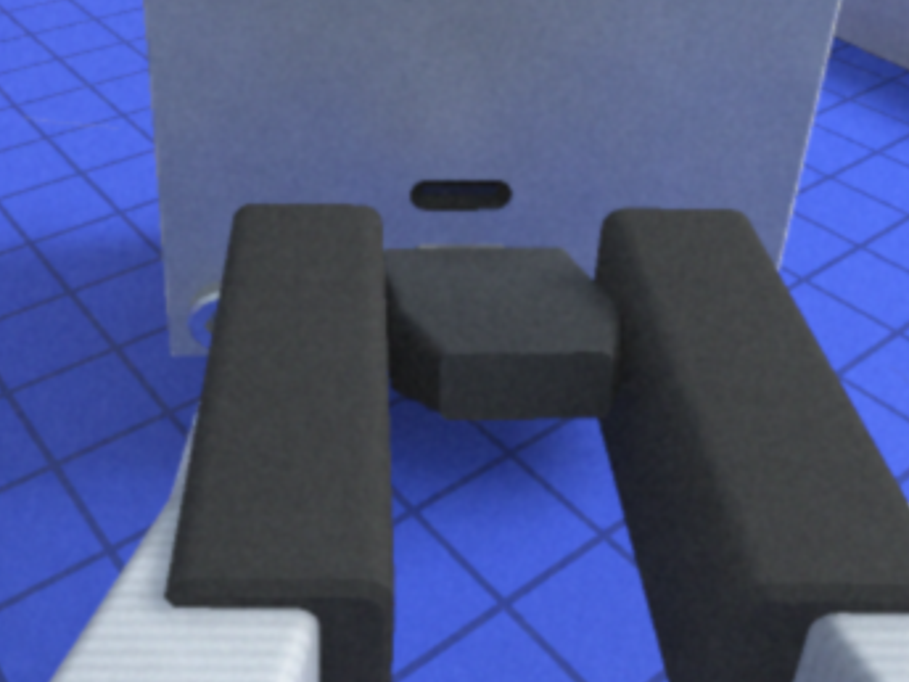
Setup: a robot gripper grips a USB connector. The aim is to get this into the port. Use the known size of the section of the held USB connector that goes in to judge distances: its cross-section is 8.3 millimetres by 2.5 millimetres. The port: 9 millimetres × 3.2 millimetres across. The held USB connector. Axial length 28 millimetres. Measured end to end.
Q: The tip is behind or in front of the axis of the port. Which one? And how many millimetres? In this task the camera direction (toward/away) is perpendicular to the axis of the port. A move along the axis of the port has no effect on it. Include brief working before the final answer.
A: Tip at (459, 259), port at (460, 195)
Gap along the axis ≈ 9.5 mm
Pushed straight in, it lands at (446, 195)
Its miss has a component of 2.6 px toward the viewer
Scale that way ≈ 9.68 px/mm
Offset = 2.6 / 9.68 = 0.3 mm
So: 0.3 mm in front

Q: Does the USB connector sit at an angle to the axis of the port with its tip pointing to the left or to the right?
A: Left

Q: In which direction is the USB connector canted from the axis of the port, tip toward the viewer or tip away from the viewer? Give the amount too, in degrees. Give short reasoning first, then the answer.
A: Tip at (459, 259)
20 mm back along its center line: (501, 340)
If it were straight, that would be at (494, 444)
The difference has a component of 85.6 px toward the viewer
At about 12.17 px/mm, that's 85.6 / 12.17 = 7.0 mm
Its rear end leans asin(7.0 / 20) = 20° that way, so its tip points away from the viewer
So: 20 degrees away

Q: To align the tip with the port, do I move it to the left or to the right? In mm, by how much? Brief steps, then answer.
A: Tip at (459, 259), port at (460, 195)
Gap along the axis ≈ 9.5 mm
Pushed straight in, it lands at (446, 195)
Its miss has a component of 13.8 px to the left
Scale that way ≈ 11.49 px/mm
Offset = 13.8 / 11.49 = 1.2 mm
So: 1.2 mm right

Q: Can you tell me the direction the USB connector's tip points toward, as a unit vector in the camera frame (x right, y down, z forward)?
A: [-0.05, -0.10, 0.99]

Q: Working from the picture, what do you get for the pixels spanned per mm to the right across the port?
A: 11.5

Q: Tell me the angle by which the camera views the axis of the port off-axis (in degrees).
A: 33
